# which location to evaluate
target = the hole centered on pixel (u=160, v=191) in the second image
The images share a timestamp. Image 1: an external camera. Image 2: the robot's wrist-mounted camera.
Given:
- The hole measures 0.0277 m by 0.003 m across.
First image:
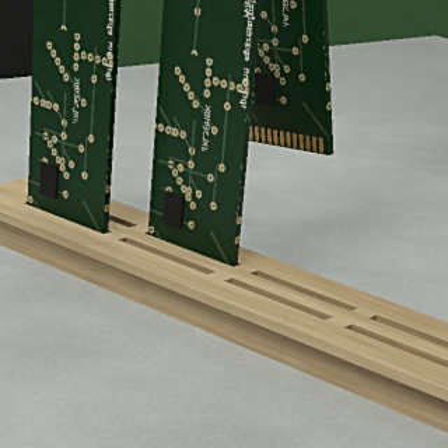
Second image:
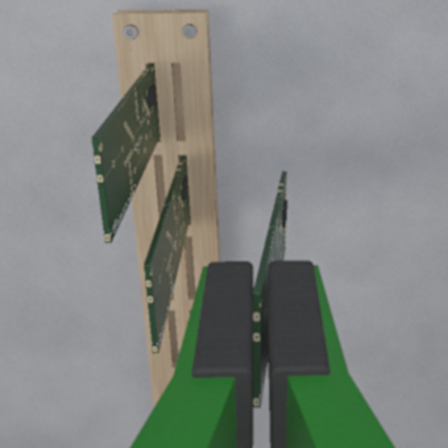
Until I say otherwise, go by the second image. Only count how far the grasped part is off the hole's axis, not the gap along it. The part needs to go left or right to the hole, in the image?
Left

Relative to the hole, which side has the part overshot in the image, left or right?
Right

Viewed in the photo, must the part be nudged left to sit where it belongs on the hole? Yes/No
Yes

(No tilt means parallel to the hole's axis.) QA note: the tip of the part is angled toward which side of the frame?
Right

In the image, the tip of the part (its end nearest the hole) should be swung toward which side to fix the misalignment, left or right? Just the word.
left

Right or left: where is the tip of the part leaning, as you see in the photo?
right

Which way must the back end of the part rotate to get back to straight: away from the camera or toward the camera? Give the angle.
Away from the camera, 4.5°

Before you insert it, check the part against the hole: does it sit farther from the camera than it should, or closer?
Closer

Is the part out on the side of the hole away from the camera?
No
